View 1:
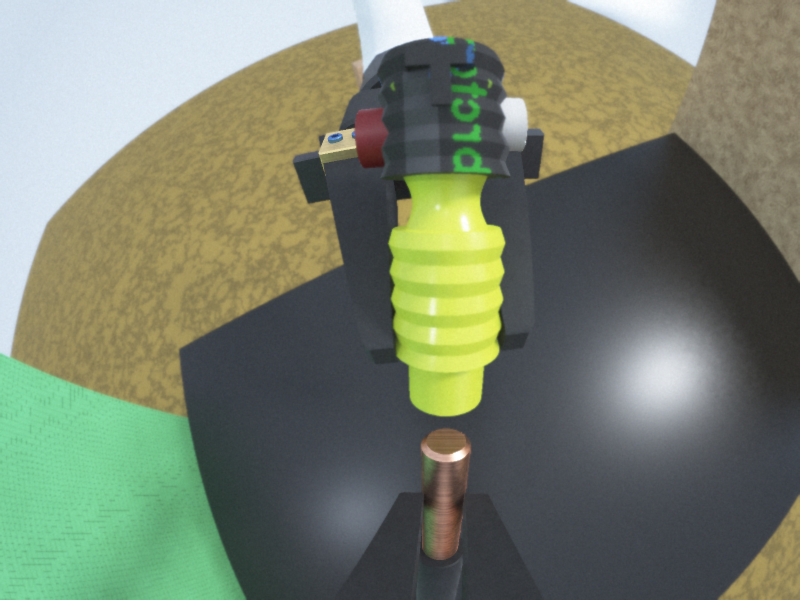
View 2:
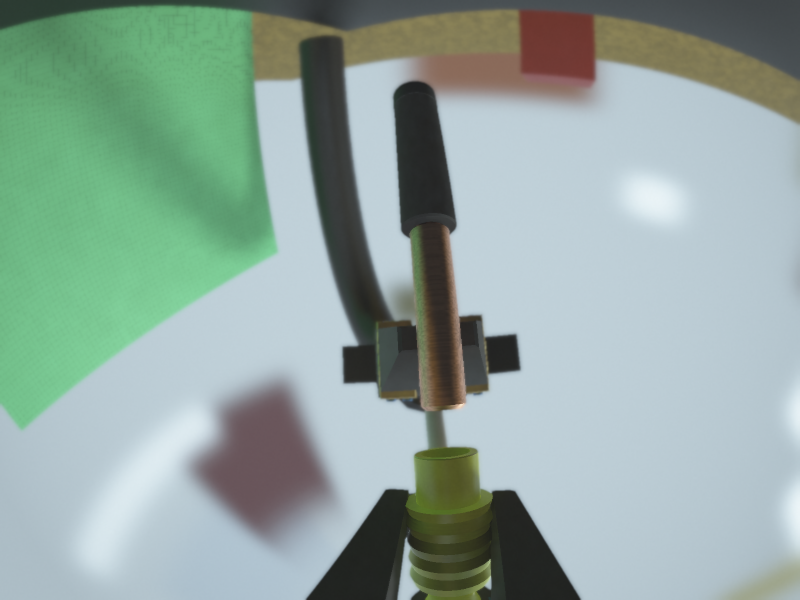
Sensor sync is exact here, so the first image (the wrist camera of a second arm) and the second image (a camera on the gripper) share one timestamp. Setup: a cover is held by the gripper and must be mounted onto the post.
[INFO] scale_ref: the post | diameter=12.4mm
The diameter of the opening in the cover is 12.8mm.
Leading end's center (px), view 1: [445, 395]
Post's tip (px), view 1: [446, 440]
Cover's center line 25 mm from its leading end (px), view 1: [447, 294]
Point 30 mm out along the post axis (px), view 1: [449, 329]
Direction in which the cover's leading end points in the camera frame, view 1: [0.03, 0.96, 0.29]
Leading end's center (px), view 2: [445, 452]
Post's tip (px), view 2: [444, 409]
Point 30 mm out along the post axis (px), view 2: [449, 512]
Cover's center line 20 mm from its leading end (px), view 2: [449, 521]
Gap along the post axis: 11 mm
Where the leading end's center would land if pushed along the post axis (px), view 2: [443, 410]
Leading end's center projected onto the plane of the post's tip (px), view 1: [444, 430]
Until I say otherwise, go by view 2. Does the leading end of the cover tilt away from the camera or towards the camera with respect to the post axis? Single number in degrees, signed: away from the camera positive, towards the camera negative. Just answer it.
-1
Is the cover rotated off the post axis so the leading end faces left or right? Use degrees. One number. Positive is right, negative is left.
0
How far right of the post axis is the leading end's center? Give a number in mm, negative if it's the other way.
0
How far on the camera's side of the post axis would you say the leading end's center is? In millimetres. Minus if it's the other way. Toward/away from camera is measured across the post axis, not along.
4
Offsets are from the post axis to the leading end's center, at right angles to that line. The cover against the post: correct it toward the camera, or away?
away
